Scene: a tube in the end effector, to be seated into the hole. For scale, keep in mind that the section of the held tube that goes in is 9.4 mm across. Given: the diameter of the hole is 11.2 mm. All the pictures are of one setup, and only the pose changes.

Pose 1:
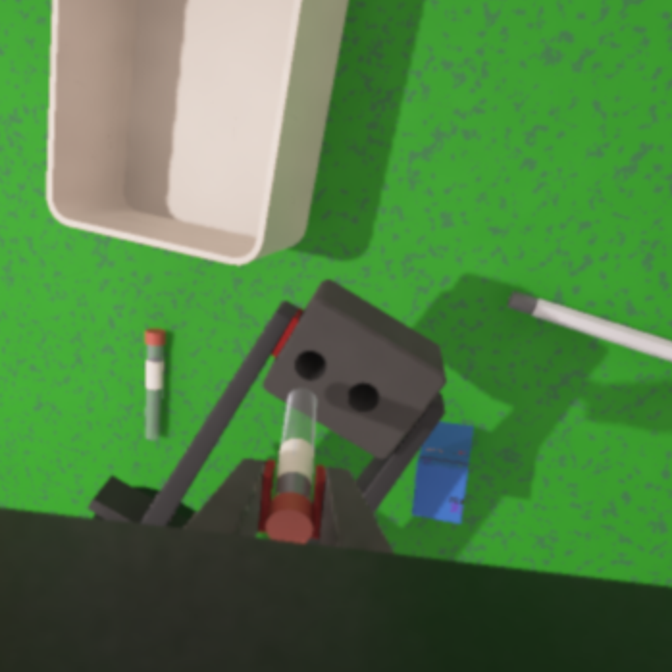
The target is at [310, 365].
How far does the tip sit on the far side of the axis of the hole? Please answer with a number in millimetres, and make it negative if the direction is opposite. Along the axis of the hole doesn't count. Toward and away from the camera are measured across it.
7
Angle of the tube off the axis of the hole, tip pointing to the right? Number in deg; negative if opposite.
-6

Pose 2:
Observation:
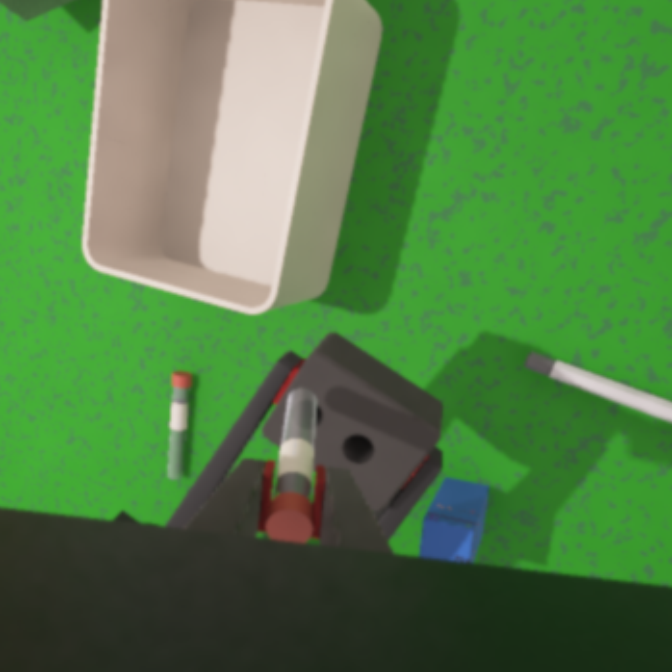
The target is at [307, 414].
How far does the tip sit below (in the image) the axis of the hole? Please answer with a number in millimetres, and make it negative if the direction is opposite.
-10
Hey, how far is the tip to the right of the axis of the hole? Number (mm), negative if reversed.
1
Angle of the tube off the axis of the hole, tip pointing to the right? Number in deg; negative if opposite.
-11

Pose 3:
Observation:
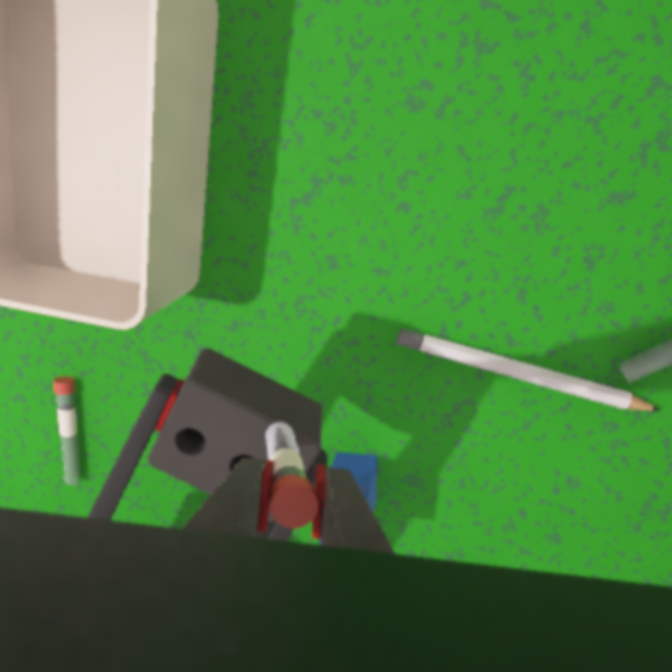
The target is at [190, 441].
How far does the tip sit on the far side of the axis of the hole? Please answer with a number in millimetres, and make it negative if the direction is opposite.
-13
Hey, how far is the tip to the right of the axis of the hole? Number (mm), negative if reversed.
29
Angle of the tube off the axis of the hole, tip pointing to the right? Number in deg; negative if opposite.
-3

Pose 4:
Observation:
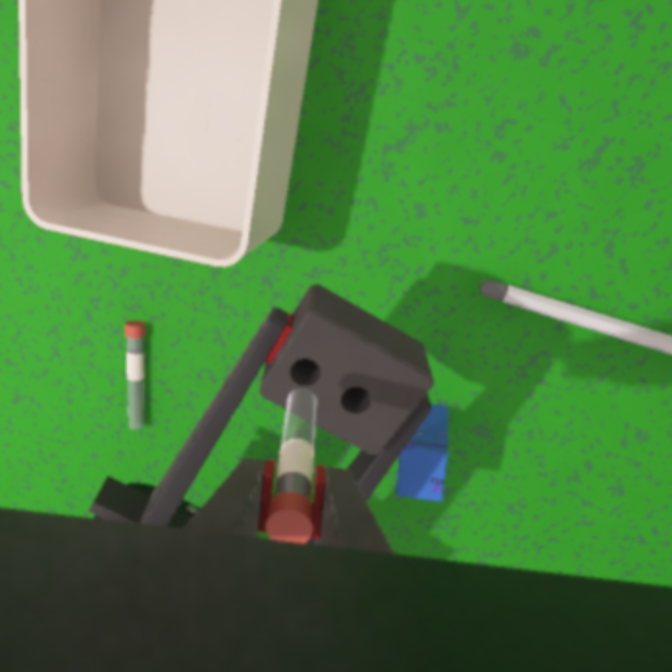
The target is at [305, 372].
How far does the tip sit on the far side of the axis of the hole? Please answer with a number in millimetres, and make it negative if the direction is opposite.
0
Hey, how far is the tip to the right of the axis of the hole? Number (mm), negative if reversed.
0
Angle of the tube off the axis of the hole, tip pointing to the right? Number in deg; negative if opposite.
0

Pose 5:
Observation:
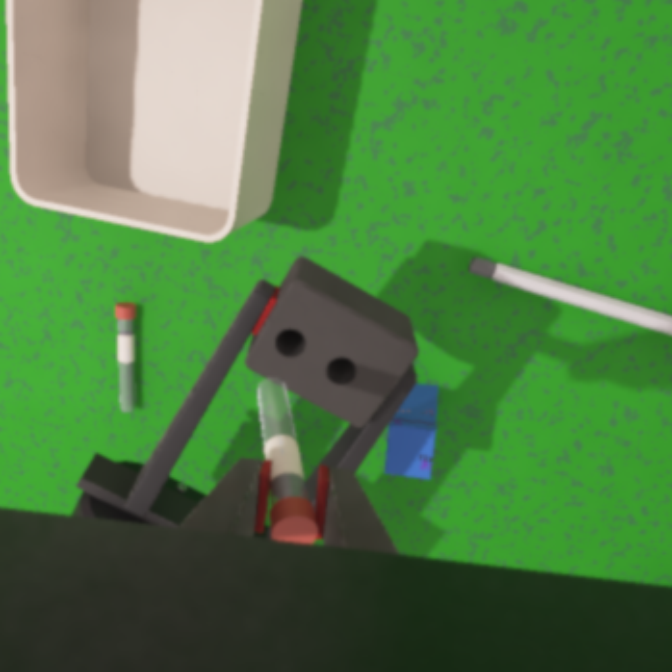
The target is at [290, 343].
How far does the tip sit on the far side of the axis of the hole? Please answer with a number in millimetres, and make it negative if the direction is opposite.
6
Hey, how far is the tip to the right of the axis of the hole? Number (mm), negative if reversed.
-4
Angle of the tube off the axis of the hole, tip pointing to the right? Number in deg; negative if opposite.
-11
